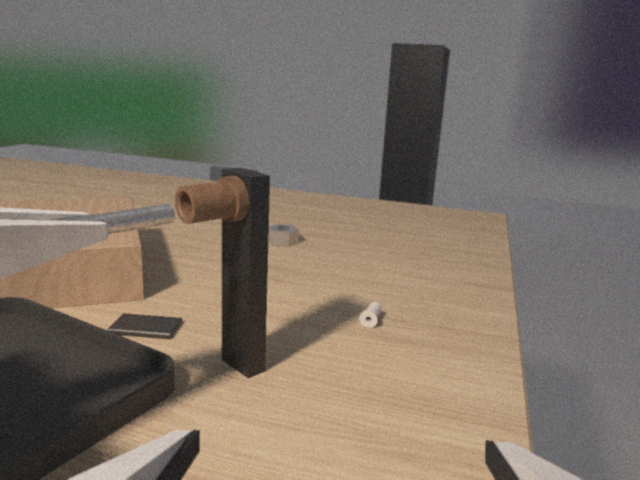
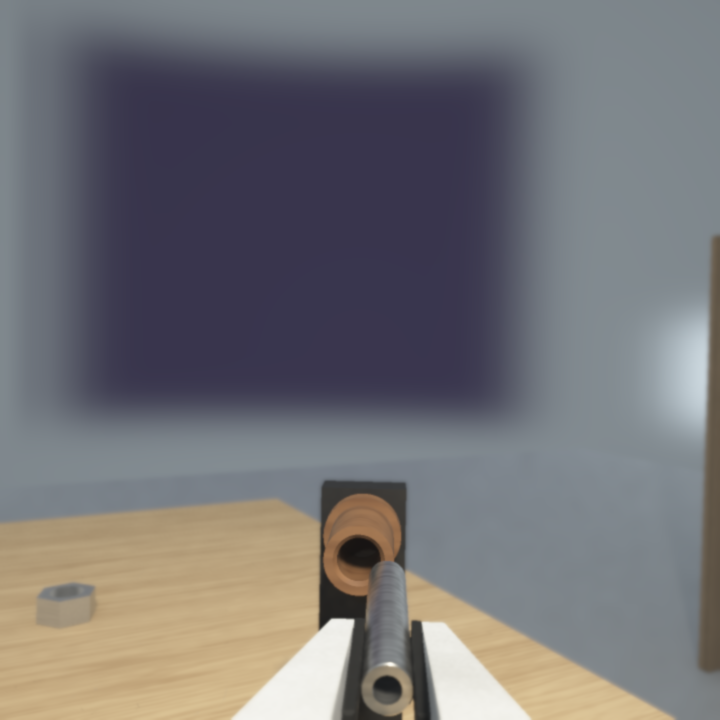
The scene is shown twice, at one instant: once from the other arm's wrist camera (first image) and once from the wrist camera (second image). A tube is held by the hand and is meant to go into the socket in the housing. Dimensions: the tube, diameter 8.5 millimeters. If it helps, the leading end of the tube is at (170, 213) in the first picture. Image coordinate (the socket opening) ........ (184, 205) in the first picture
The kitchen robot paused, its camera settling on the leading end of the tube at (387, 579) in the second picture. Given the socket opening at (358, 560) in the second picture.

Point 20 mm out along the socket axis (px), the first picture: (141, 211)
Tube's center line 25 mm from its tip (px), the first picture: (112, 222)
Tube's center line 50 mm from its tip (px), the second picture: (387, 684)
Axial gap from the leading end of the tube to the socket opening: 10.8 mm
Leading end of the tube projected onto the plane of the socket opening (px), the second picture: (387, 564)
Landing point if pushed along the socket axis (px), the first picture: (192, 210)
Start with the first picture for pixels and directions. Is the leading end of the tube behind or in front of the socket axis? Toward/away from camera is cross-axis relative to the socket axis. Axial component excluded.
In front
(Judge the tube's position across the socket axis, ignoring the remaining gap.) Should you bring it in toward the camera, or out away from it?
Out away from it
